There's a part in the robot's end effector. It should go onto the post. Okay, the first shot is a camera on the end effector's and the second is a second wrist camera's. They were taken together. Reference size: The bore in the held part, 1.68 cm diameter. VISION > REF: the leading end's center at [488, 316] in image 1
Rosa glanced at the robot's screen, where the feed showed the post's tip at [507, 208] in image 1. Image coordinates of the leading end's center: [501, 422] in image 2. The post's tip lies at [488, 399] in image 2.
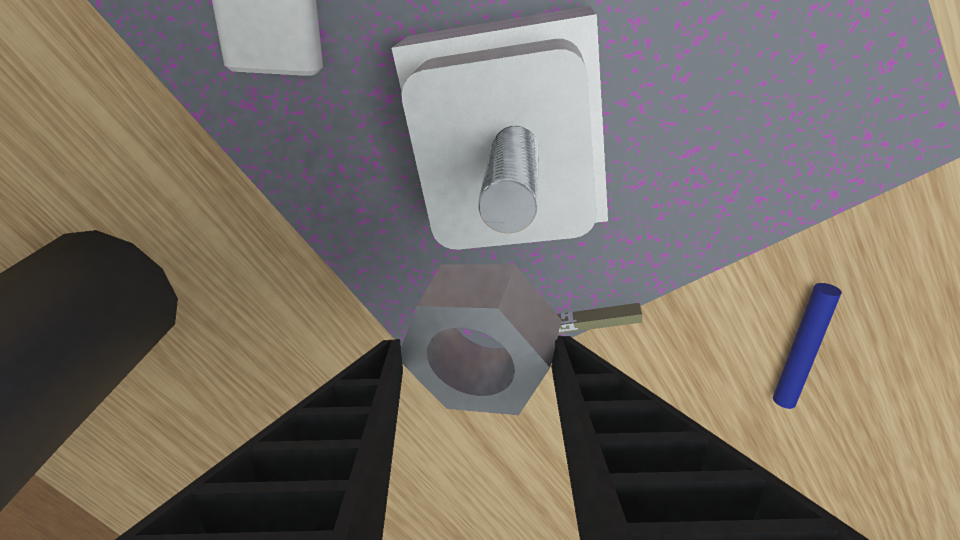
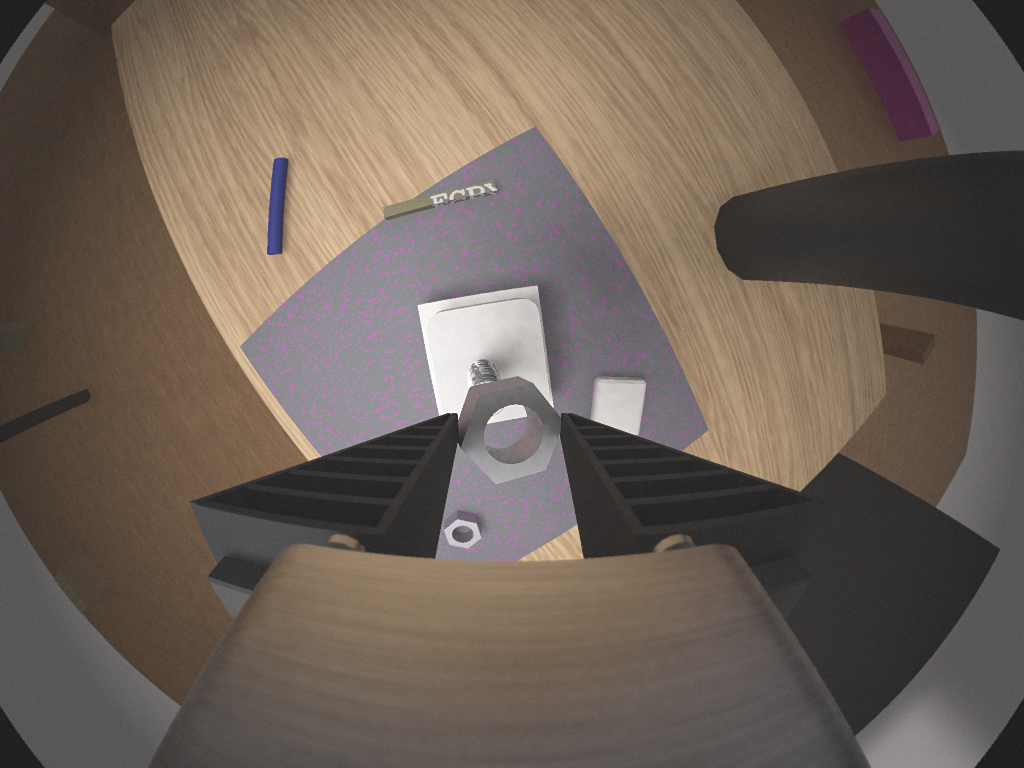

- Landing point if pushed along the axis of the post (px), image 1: [501, 225]
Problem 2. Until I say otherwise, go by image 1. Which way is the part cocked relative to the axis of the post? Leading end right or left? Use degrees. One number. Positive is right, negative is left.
9
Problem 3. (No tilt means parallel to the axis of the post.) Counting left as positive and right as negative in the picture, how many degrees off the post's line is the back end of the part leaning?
9°
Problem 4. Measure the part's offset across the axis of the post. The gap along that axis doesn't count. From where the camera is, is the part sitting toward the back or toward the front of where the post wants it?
back
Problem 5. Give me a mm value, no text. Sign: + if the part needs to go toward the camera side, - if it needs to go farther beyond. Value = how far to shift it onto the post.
5.2
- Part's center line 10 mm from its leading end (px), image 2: [510, 431]
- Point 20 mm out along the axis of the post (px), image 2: [491, 414]
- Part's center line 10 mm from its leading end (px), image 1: [475, 349]
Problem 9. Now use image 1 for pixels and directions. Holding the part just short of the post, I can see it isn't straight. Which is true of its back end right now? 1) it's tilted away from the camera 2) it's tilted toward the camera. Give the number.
1
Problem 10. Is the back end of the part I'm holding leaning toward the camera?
No.
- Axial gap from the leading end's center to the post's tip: 42.0 mm
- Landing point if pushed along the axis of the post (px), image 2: [491, 387]
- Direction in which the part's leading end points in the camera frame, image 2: [-0.28, -0.16, 0.94]
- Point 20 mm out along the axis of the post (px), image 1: [502, 243]
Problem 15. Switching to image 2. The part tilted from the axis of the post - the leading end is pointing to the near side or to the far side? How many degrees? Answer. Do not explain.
2° to the far side
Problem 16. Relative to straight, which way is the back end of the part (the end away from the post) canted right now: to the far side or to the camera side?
Camera side
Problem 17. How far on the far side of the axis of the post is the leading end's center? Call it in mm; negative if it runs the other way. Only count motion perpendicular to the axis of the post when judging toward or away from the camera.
-4.7
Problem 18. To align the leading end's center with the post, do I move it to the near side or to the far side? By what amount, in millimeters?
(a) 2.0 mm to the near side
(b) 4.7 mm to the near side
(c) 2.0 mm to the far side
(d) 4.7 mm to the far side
d
